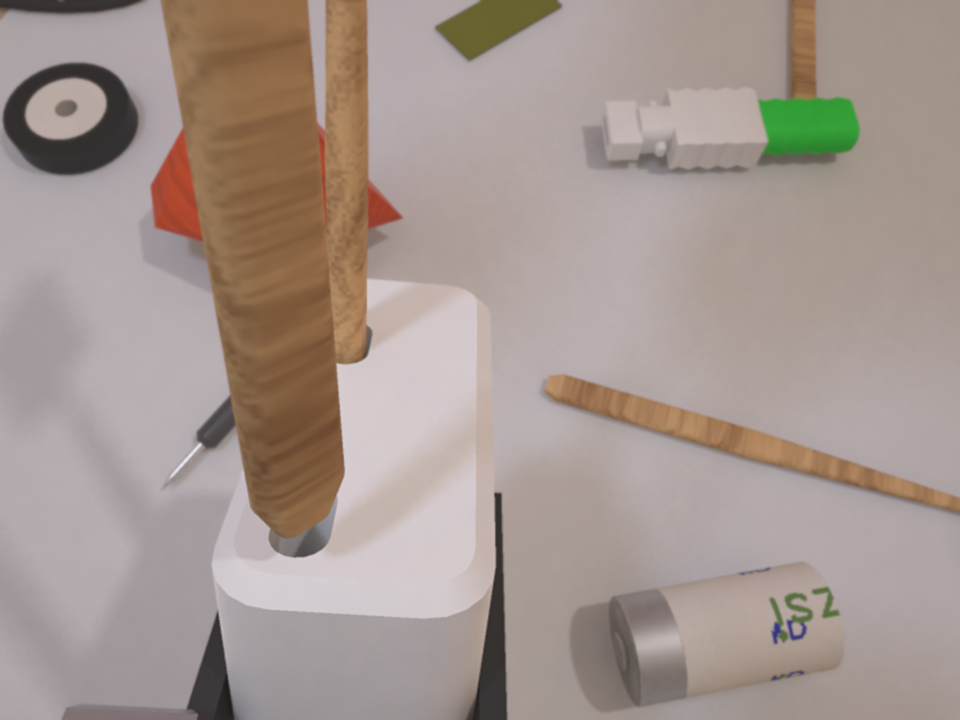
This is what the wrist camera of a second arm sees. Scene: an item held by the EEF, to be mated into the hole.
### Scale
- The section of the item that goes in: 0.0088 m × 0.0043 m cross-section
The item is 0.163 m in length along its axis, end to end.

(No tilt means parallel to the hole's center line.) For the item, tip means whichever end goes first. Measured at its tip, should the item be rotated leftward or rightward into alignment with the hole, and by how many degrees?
Leftward, 3°
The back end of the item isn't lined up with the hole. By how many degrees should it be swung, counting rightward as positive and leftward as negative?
+3°
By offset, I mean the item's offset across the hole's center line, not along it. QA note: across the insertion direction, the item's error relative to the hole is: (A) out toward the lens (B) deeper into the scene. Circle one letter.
A
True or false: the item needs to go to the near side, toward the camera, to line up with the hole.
False
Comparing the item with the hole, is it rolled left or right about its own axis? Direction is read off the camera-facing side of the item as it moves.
Left
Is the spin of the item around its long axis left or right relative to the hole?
Left
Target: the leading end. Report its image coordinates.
x=302, y=519
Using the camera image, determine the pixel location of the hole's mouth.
x=304, y=517
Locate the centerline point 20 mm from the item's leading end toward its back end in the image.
x=278, y=328
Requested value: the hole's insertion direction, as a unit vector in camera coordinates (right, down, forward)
[-0.09, 0.82, 0.56]
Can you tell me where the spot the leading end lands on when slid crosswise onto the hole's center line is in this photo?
x=301, y=465
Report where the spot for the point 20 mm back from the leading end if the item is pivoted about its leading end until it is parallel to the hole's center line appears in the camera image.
x=293, y=328
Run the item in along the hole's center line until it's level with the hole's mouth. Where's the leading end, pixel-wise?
x=305, y=572
